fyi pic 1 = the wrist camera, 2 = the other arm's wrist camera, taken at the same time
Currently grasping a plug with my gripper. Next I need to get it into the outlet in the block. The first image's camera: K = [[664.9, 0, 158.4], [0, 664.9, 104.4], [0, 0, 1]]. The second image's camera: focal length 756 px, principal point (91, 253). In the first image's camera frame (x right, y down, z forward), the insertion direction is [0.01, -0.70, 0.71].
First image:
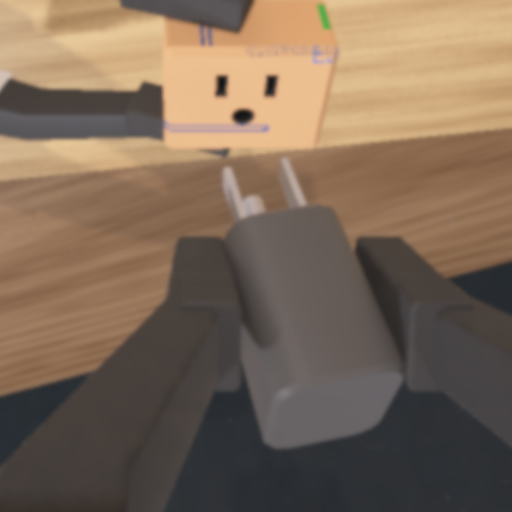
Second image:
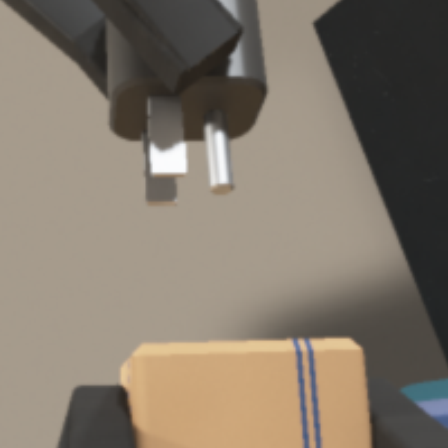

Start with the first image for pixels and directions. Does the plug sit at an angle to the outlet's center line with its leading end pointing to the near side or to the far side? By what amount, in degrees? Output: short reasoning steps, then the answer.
If it were straight, the plug would be seen about 52° from end-on
It's seen about 55° from end-on
Its back end leans 55 - 52 = 3° to the far side, so its leading end points to the near side
Answer: Near side, 3°
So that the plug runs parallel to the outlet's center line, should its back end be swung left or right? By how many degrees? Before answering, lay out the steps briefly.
Leading end at (252, 185)
50 mm back along its center line: (331, 408)
If it were straight, that would be at (279, 412)
The difference has a component of 52.3 px right
At about 5.84 px/mm, that's 52.3 / 5.84 = 9.0 mm
Its back end leans asin(9.0 / 50) = 10° that way, so its leading end points left
Answer: Left, 10°
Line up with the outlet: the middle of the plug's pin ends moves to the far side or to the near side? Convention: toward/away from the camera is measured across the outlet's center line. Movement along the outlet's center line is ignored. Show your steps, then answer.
The first image: leading end at (252, 185), outlet at (244, 100)
The second image: leading end at (191, 191), outlet at (215, 349)
Let g be the gap along the axis, d the offset away from the first image's camera, and s the offset to the right in the first image
s ≈ -0.5 mm
In the first image it looks 19.2 mm out along the axis: 0.7 g + 0.71 d = 19.2
In the second image it looks 30.6 mm out along the axis: 1.0 g - 0.02 d - 0.06 s = 30.6
Solving: g = 30.5 mm, d = -3.0 mm
Answer: Far side
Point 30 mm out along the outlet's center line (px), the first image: (255, 191)
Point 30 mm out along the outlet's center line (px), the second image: (206, 194)
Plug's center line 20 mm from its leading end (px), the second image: (185, 102)
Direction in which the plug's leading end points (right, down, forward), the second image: [0.02, 0.93, -0.37]
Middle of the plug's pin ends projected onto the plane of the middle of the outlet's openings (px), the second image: (200, 349)
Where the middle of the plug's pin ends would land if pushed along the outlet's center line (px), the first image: (241, 92)
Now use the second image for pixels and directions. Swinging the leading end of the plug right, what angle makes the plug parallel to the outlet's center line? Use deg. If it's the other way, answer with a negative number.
-1
